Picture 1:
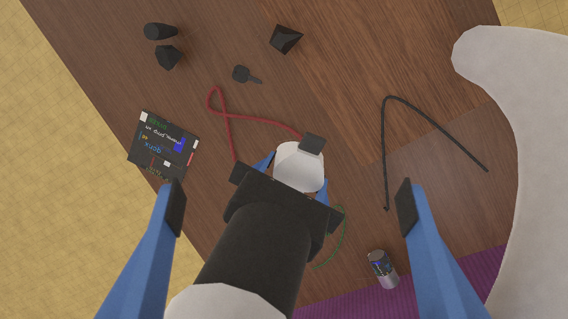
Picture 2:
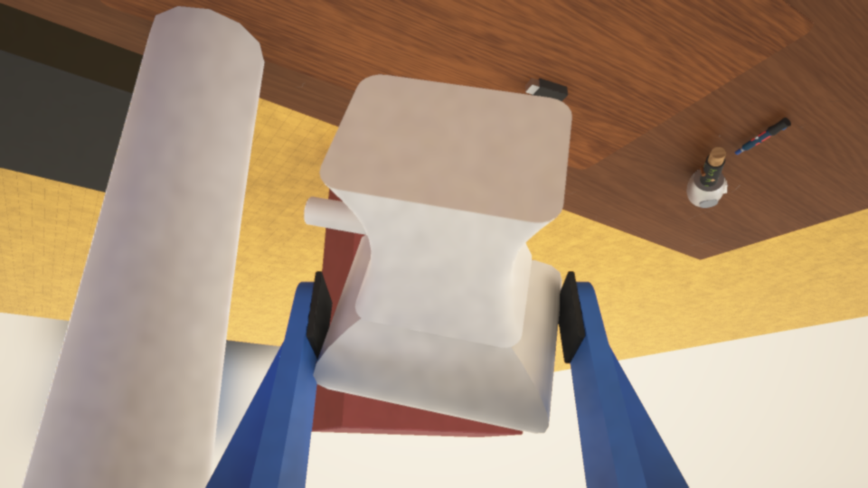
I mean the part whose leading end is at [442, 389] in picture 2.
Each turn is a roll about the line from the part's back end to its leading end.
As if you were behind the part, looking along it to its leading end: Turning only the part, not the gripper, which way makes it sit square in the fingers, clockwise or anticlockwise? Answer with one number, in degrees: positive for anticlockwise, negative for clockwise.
12

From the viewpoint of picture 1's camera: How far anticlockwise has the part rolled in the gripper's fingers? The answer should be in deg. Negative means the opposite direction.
12

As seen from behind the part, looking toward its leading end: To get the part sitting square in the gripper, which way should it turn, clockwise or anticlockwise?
anticlockwise

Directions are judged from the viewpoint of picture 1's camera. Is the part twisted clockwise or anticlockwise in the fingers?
anticlockwise
